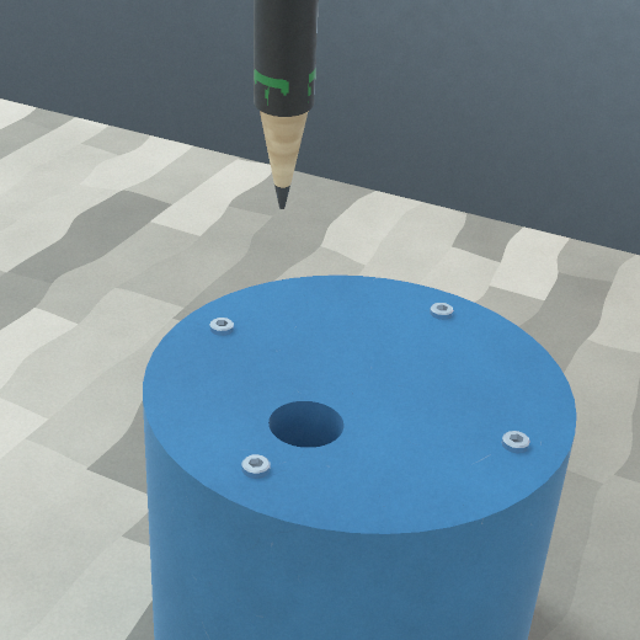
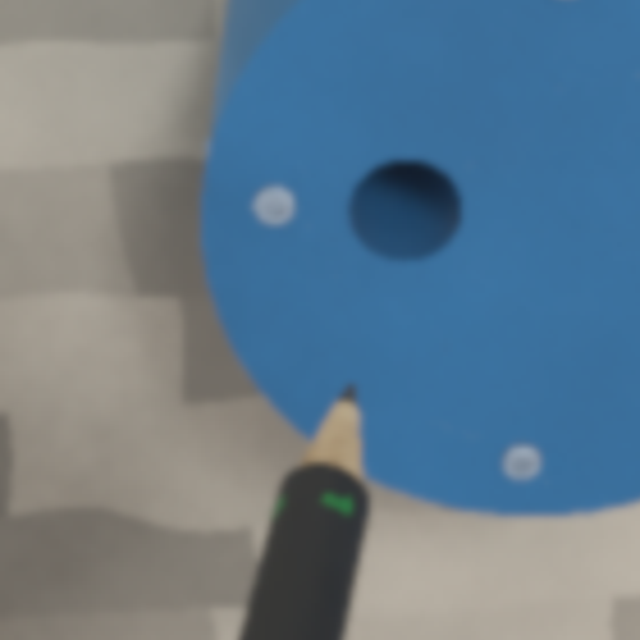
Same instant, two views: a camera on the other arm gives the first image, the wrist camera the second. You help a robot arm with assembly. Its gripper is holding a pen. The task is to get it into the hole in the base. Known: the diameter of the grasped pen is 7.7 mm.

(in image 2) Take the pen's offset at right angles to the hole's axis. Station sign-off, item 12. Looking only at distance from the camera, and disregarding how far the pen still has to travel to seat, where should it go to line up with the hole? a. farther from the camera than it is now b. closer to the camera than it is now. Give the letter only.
a
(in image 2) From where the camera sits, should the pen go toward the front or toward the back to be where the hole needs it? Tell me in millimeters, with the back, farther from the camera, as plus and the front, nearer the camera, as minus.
+2.7 mm
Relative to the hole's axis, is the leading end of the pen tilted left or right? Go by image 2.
right
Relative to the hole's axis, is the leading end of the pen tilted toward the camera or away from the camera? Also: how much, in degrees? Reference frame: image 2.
toward, 3°
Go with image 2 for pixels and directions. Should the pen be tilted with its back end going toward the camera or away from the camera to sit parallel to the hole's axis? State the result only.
toward
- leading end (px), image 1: (282, 207)
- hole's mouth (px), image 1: (306, 423)
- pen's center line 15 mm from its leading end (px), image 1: (283, 110)
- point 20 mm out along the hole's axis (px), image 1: (312, 317)
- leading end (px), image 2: (351, 386)
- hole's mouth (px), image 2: (405, 210)
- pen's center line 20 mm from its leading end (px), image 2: (317, 529)
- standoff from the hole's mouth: 40.1 mm
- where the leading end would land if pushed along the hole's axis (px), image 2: (347, 190)
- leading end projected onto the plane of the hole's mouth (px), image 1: (273, 438)
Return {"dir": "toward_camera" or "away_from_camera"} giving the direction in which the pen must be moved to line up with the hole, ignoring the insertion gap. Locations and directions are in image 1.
{"dir": "away_from_camera"}
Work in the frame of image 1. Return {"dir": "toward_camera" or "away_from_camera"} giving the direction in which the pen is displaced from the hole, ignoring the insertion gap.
{"dir": "toward_camera"}
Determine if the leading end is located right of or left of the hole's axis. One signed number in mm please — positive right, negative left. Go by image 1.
-5.0
